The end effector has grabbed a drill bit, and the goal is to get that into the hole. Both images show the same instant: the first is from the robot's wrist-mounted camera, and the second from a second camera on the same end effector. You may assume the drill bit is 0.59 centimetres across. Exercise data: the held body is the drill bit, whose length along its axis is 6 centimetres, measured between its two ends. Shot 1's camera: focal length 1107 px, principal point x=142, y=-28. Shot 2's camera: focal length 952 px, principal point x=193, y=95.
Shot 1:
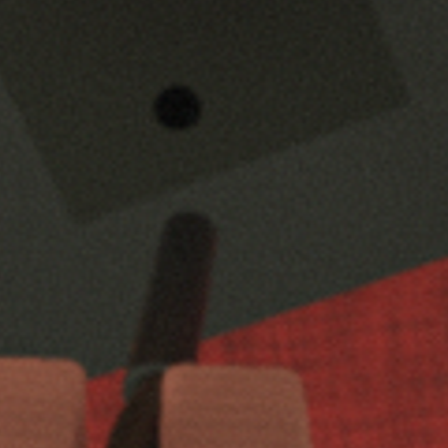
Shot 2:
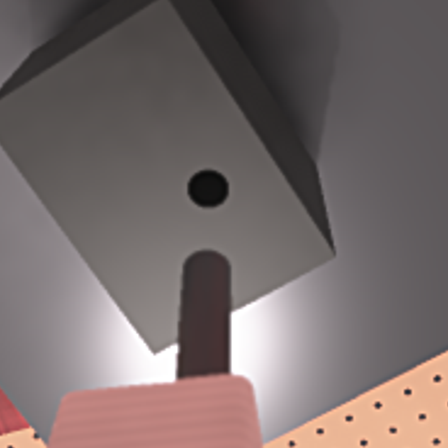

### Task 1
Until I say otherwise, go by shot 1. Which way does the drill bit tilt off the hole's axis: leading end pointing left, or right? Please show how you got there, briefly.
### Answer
Leading end at x=190, y=233
30 mm back along its center line: x=149, y=423
If it were straight, that would be at x=187, y=425
The difference has a component of 38.1 px left
At about 12.52 px/mm, that's 38.1 / 12.52 = 3.0 mm
Its tail end leans asin(3.0 / 30) = 6° that way, so its leading end points right
Answer: right
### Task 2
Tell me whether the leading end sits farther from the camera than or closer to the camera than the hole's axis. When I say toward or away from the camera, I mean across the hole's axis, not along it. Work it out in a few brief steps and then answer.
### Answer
Shot 1: leading end at x=190, y=233, hole at x=177, y=108
Shot 2: leading end at x=207, y=268, hole at x=208, y=189
Let g be the gap along the axis, d the offset away from shot 1's camera, and s the offset to the right in shot 1
s ≈ 1.9 mm
In shot 1 it looks 13.1 mm out along the axis: 0.4 g + 0.92 d - 0.01 s = 13.1
In shot 2 it looks 9.5 mm out along the axis: 0.38 g - 0.21 d - 0.9 s = 9.5
Solving: g = 30.1 mm, d = 1.2 mm
Answer: farther
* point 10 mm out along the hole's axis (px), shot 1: x=176, y=141
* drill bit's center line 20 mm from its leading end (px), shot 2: x=203, y=375
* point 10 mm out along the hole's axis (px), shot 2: x=205, y=215
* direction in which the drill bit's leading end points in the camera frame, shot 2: [0.03, -0.38, 0.92]
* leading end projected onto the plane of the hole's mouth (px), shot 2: x=213, y=176
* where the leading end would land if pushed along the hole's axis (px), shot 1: x=191, y=116
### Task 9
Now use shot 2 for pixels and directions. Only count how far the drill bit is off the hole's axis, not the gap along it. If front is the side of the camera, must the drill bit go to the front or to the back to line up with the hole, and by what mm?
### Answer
To the back, 2.1 mm.
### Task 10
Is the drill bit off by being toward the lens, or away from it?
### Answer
Toward the lens, 2.1 mm.
